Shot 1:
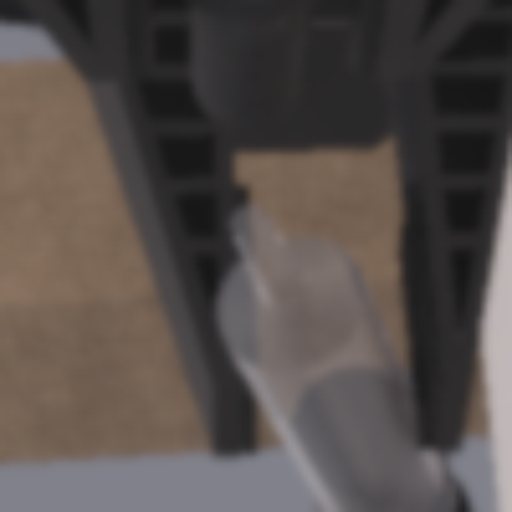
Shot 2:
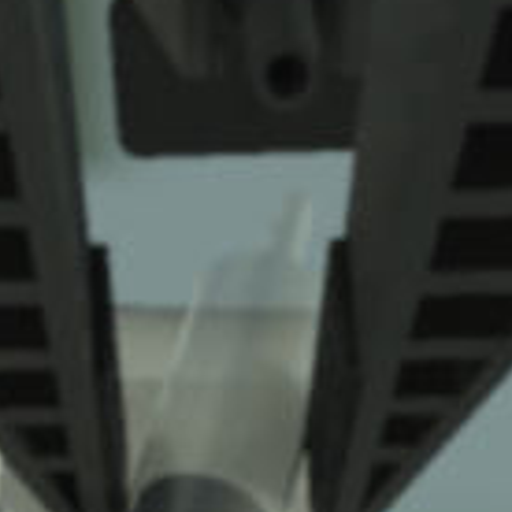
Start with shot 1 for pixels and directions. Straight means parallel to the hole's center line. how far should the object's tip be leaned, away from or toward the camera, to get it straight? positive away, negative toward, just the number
-8°
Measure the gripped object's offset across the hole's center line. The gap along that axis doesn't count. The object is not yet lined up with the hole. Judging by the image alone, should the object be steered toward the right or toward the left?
Toward the left
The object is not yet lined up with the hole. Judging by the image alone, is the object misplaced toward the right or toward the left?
Toward the right
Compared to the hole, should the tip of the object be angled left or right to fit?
Right.
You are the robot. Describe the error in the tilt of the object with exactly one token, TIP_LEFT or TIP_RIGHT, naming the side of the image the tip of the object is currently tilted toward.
TIP_LEFT
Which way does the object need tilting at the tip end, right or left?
Right
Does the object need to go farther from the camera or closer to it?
Farther from the camera, by 2.2 mm.
